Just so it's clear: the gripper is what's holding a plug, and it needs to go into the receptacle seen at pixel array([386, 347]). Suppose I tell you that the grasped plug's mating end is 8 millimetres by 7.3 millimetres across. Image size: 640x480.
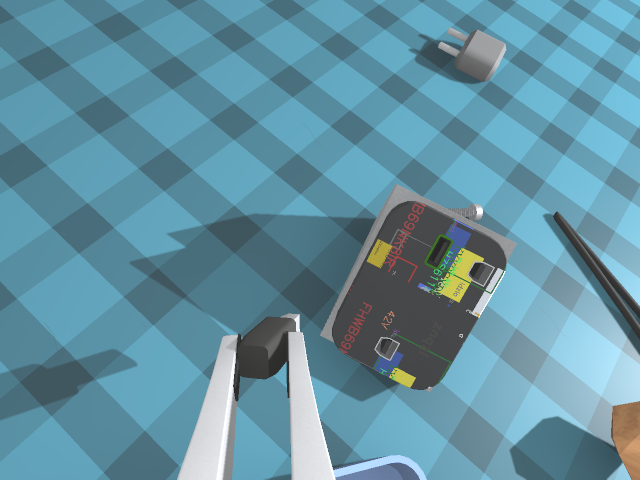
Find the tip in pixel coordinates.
x=290, y=323

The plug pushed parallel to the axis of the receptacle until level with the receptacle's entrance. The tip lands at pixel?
x=299, y=308

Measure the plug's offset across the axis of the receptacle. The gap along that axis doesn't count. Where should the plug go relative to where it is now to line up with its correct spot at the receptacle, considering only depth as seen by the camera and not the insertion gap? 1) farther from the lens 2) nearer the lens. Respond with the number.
1

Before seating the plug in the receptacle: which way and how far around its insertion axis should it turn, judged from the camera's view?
clockwise 27°

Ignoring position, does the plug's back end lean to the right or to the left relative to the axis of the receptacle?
left

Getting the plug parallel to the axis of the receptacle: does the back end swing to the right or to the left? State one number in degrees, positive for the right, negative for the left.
+6

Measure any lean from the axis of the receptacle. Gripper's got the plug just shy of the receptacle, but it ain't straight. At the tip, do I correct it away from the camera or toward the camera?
Away

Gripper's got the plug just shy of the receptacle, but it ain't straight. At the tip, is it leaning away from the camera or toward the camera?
Toward
